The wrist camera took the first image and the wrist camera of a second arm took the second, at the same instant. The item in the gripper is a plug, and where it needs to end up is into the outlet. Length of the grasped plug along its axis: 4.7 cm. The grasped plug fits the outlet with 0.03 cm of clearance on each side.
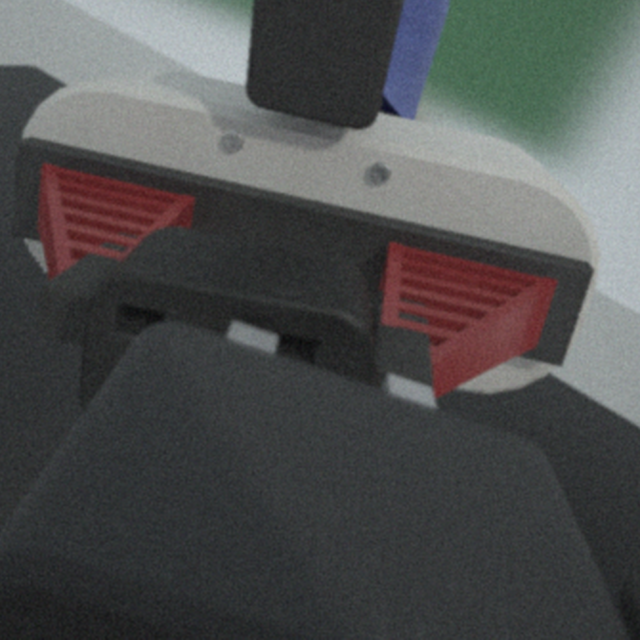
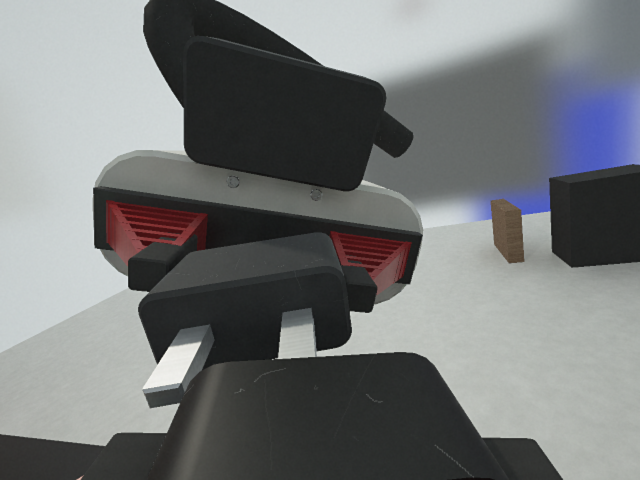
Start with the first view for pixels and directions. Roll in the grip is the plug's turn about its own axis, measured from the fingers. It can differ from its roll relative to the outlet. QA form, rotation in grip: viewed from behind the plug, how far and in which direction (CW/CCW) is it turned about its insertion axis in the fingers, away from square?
18° CW

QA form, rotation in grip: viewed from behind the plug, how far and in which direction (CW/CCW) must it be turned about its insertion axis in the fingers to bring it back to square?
18° CCW

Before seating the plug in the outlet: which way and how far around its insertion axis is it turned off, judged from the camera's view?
clockwise 9°

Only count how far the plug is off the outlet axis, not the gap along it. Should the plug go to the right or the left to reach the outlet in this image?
The left

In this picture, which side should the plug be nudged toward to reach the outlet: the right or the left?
It should be nudged toward the left.

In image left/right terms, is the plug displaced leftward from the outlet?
No
